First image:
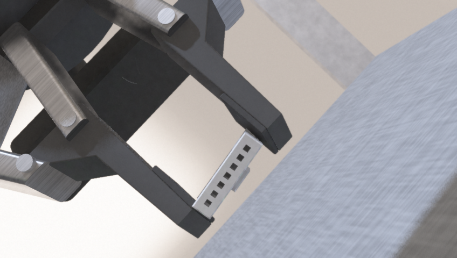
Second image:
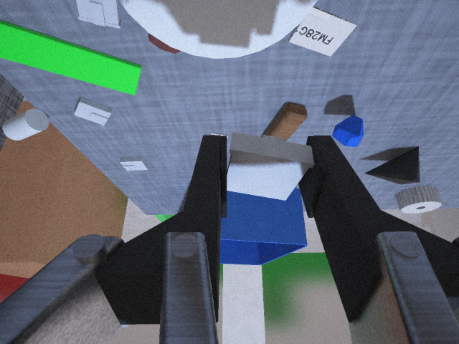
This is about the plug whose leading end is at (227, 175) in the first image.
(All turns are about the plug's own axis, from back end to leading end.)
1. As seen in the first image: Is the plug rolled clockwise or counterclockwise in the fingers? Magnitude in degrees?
counterclockwise, 8°
